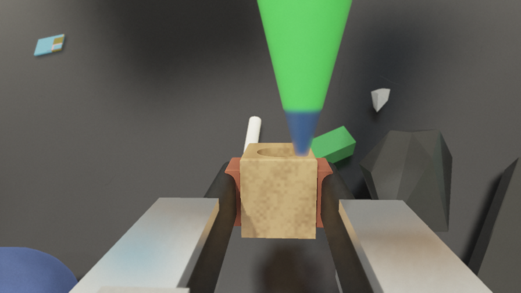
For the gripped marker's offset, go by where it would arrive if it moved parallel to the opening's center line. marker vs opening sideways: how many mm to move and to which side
4 mm, left
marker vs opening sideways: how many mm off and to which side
4 mm, right
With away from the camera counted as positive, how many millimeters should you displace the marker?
106 mm
